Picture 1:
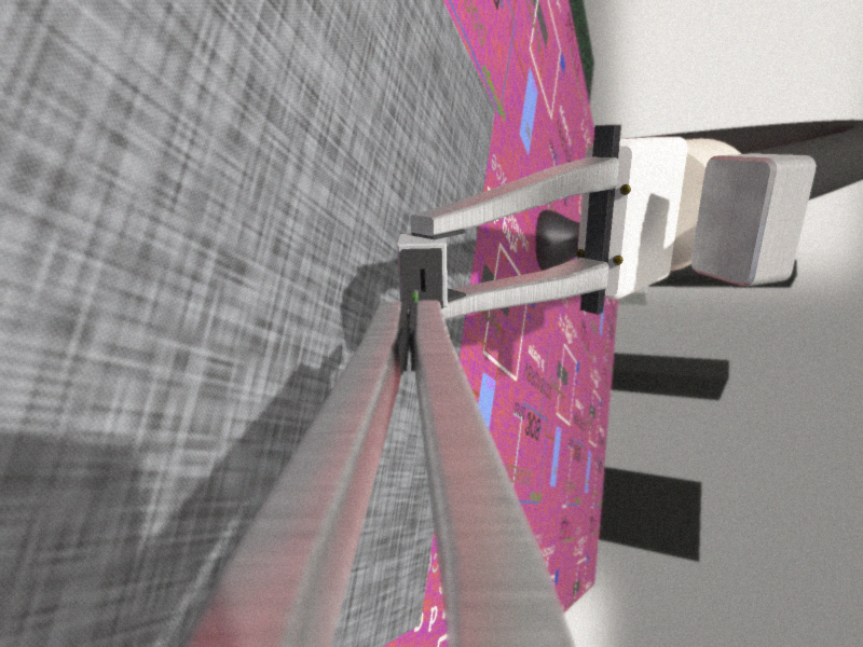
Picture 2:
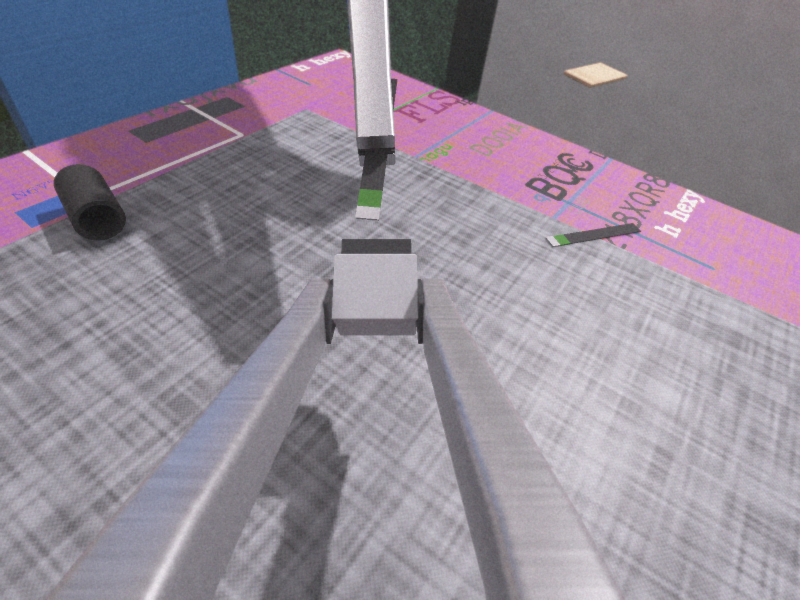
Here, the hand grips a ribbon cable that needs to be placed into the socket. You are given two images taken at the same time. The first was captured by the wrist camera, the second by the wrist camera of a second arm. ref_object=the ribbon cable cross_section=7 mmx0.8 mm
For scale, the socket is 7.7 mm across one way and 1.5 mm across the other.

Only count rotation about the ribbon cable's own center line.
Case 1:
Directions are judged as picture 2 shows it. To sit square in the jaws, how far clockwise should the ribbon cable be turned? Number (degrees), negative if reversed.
0
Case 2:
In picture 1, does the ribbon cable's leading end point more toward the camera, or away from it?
away
